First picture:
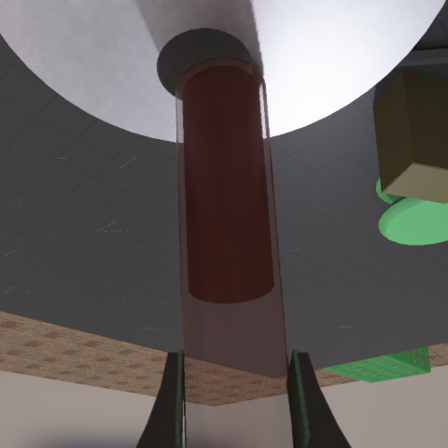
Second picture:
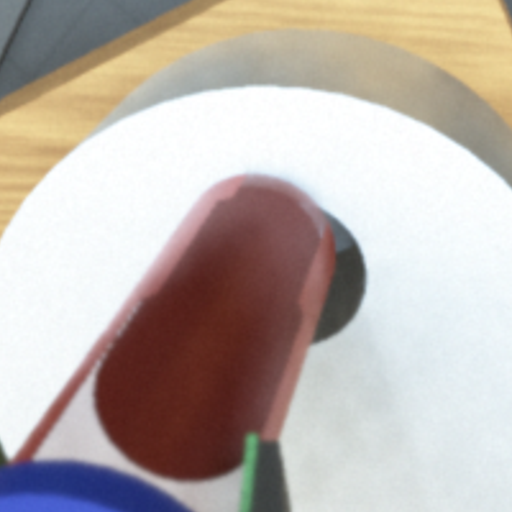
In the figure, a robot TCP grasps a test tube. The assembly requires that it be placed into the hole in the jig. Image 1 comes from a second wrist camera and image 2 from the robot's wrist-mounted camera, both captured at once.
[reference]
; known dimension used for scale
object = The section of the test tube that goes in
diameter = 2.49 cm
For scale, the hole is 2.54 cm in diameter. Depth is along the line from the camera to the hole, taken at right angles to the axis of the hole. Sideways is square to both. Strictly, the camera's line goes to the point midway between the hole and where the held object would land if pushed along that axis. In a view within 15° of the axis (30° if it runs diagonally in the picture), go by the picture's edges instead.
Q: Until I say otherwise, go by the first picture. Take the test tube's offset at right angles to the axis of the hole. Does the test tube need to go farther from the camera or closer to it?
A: Closer to the camera, by 5.5 mm.

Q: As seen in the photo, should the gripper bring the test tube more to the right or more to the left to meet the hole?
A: It should bring it more to the left.

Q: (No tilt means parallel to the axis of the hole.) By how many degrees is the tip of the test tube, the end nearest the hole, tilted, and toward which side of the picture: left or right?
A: 2° to the left

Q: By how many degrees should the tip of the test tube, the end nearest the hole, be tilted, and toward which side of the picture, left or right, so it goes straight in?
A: 2° to the right
